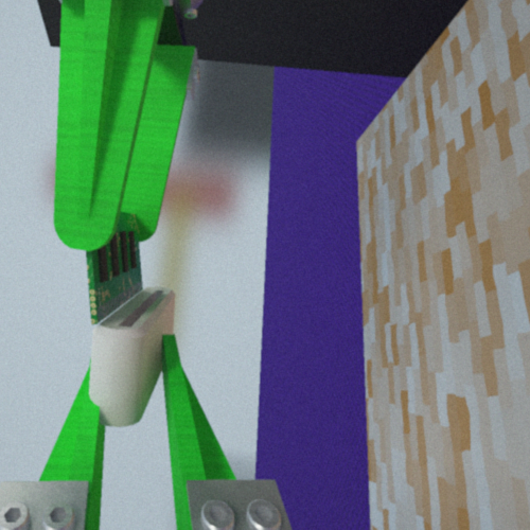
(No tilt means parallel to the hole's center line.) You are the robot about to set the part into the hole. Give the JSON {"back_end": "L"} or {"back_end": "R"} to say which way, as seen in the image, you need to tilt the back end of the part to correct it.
{"back_end": "R"}
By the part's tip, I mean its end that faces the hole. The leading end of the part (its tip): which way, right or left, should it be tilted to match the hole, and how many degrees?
Left, 8°
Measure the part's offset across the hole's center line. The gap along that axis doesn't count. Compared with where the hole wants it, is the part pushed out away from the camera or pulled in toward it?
Pulled in
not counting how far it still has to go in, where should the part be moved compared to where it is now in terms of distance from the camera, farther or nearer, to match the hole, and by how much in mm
farther, 3.0 mm
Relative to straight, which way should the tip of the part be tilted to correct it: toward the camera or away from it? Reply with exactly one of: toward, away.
away
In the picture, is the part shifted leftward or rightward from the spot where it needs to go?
It's shifted leftward.
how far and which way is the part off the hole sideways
7.8 mm left
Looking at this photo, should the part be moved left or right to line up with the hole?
It should be moved right.
